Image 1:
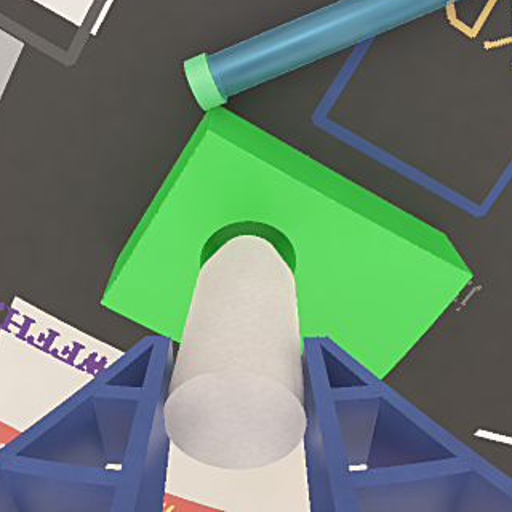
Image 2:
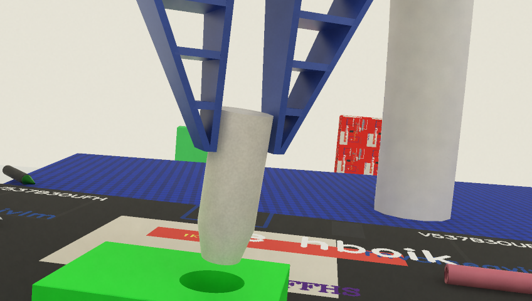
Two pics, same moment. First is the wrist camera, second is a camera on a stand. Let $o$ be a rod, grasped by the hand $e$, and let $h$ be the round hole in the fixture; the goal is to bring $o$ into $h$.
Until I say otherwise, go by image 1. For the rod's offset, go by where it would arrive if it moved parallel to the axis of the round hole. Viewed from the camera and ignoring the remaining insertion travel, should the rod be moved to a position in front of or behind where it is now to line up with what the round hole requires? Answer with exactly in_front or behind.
behind
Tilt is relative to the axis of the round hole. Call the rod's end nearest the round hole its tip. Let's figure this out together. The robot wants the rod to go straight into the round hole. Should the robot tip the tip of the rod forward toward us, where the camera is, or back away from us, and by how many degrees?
Forward toward us, 5 degrees.
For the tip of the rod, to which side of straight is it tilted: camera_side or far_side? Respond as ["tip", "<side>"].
["tip", "far_side"]
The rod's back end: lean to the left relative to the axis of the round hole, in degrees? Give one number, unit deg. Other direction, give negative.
+3
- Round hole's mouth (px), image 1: (248, 263)
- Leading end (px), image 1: (248, 263)
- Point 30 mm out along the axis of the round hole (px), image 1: (249, 342)
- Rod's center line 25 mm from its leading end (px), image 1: (242, 325)
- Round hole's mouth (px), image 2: (212, 281)
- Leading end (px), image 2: (220, 257)
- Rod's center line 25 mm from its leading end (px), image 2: (232, 187)
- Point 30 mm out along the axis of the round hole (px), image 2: (218, 198)
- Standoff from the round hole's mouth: 10.8 mm
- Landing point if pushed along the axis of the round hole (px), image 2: (218, 287)
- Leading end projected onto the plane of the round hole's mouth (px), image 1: (247, 239)
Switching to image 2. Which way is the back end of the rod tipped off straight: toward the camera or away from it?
The back end is tipped toward the camera.
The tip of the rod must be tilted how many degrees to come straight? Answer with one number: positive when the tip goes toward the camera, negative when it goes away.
+4°
